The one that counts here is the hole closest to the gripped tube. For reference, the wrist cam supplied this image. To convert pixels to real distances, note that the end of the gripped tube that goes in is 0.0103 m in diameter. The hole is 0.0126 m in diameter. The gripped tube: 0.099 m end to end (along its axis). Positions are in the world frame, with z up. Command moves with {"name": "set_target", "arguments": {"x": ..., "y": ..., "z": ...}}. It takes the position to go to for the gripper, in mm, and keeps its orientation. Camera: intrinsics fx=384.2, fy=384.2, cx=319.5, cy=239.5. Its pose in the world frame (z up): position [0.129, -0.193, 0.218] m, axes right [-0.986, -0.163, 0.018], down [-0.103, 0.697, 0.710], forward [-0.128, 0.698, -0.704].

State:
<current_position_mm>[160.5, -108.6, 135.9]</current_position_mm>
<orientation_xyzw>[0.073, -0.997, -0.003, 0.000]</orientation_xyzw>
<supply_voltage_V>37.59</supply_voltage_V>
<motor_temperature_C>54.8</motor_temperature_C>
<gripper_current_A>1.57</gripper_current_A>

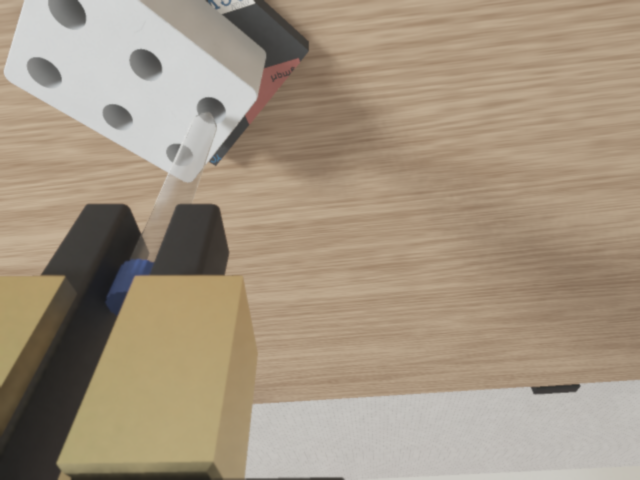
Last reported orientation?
[0.073, -0.997, -0.003, 0.000]
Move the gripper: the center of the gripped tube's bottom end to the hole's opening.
{"name": "set_target", "arguments": {"x": 159.7, "y": -109.4, "z": 133.4}}
